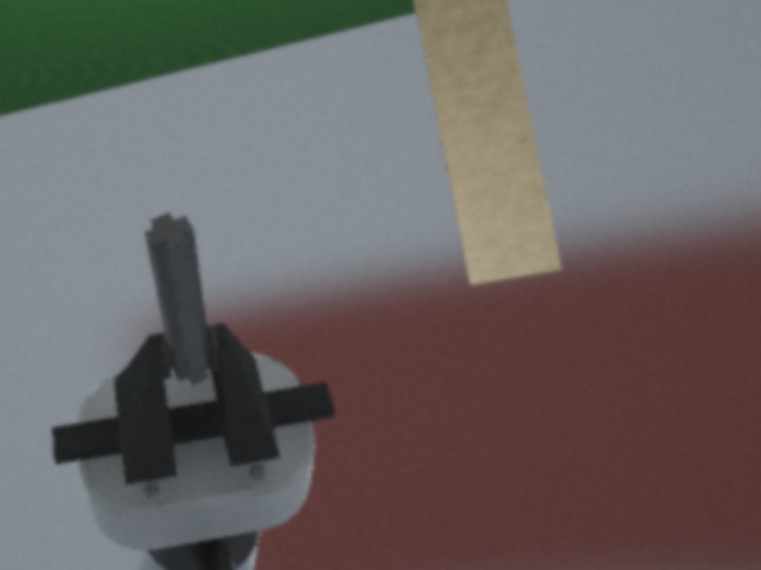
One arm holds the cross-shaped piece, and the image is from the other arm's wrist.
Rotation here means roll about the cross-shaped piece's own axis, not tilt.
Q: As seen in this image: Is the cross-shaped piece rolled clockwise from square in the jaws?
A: no
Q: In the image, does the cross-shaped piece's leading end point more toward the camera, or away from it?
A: toward
